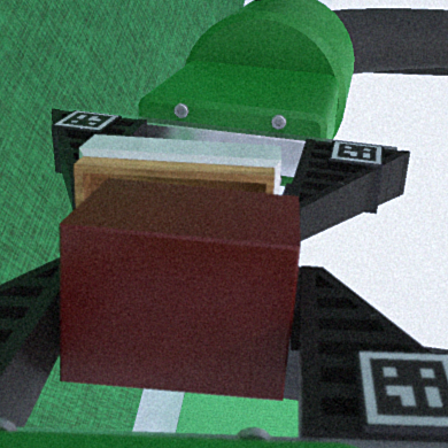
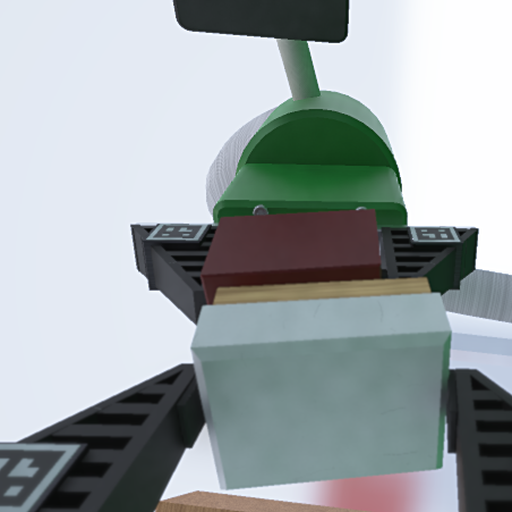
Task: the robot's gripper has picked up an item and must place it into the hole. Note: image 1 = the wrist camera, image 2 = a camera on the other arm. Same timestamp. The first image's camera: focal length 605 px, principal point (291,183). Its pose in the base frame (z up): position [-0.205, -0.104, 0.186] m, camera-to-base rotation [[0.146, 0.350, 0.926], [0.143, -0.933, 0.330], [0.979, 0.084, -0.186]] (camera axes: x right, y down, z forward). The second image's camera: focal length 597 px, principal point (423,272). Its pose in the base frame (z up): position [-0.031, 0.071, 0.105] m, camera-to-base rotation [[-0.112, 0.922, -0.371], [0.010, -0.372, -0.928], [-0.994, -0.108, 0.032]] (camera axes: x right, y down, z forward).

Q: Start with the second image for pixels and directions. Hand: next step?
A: Move the item 7 mm right and 1 mm farther from the camera. Then push it straight in.
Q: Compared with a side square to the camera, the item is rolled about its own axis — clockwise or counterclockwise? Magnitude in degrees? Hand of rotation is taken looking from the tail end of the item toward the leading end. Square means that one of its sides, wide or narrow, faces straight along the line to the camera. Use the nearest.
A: Clockwise, 10 degrees
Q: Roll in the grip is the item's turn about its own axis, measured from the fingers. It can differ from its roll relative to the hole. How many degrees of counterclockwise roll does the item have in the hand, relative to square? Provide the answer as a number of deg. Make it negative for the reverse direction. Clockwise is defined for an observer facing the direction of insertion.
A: -4
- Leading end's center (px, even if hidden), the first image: (199,252)
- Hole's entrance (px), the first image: (174,241)
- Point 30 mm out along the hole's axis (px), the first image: (150,302)
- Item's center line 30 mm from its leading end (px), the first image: (176,315)
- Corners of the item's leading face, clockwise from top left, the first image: (111,179), (296,197), (282,320), (108,304)
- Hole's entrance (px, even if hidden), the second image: (328,346)
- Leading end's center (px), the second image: (299,324)
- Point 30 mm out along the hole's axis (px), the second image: (327,282)
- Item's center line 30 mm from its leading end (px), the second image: (304,262)
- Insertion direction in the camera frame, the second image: [0.15, 0.51, -0.85]
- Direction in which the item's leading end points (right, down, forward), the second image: [0.12, 0.53, -0.84]
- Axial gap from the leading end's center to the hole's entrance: 8 mm
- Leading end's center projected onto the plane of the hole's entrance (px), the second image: (298,344)
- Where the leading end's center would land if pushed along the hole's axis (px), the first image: (203,238)
